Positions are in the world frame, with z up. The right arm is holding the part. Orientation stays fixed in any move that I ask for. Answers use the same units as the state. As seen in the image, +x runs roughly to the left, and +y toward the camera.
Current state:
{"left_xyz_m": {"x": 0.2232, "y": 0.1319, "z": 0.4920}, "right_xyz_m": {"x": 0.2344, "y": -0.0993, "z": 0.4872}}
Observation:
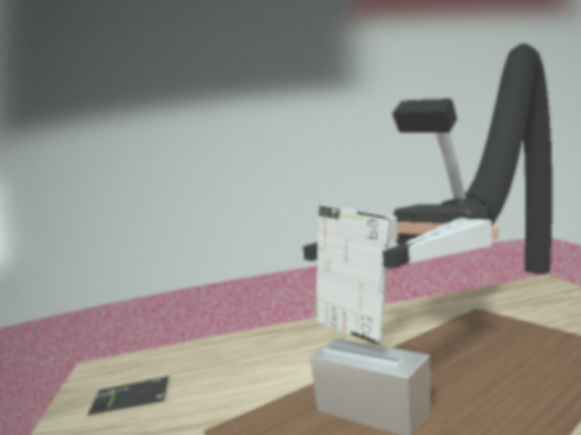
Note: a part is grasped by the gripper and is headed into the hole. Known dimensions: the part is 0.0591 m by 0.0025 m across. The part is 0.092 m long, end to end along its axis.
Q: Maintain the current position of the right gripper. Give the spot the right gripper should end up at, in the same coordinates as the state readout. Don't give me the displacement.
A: {"x": 0.2344, "y": -0.0993, "z": 0.4872}
